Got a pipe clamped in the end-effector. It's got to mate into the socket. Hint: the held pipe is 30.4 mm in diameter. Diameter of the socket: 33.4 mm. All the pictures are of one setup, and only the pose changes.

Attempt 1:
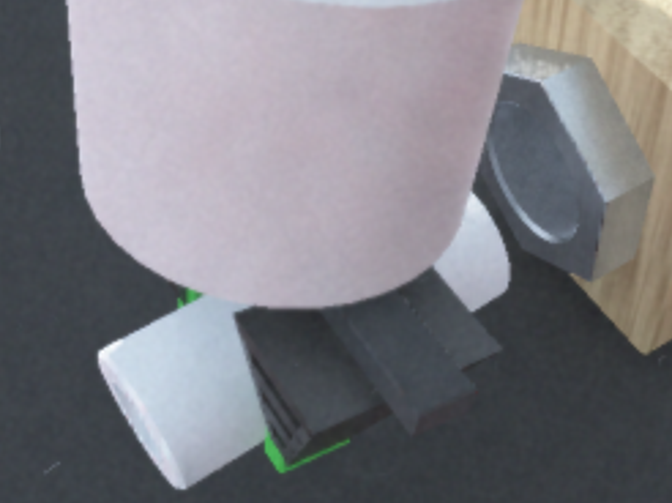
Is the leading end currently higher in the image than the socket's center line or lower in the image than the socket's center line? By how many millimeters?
6 mm lower

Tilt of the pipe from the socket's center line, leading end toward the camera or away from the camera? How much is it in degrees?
3.4° away

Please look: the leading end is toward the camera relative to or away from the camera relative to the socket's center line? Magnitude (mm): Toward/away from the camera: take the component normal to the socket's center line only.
0 mm

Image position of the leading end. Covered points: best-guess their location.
x=465, y=235

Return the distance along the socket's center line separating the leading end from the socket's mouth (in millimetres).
21

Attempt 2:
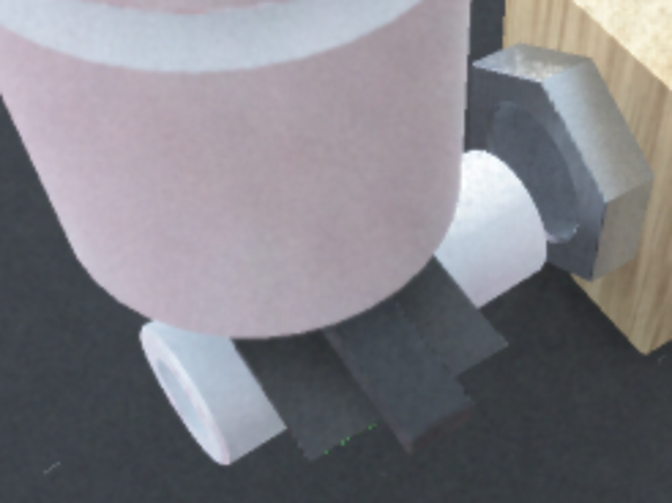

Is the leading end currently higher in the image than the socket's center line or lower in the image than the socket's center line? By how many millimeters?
5 mm lower

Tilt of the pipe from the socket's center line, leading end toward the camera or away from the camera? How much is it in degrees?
3.6° away

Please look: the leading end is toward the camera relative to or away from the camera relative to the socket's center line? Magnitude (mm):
4 mm toward

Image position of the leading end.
x=501, y=213

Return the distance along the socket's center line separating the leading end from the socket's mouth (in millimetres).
13
